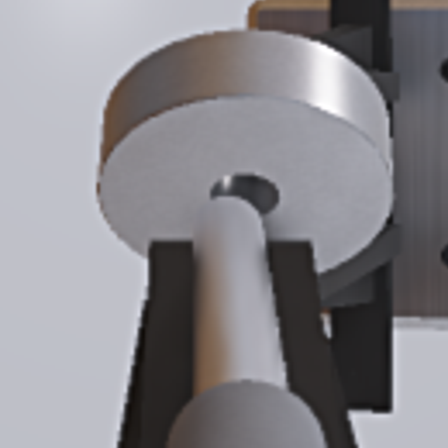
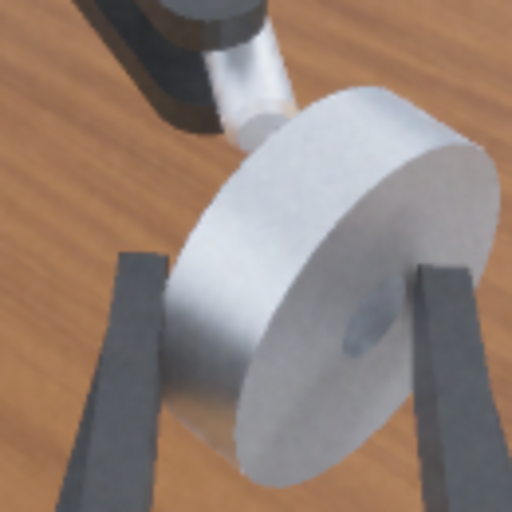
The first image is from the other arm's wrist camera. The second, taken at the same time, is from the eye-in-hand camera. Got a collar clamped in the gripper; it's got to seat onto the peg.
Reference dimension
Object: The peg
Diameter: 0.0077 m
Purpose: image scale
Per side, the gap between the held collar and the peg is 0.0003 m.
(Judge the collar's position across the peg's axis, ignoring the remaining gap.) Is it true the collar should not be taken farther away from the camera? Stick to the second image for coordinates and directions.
No
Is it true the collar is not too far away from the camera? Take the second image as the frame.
Yes
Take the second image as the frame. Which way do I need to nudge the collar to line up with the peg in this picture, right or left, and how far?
Right, 1.2 mm
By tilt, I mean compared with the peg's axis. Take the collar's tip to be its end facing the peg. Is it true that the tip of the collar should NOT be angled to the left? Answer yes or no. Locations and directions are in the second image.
yes
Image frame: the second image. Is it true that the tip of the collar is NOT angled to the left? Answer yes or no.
no
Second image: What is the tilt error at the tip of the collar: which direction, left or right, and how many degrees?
Left, 33.8°
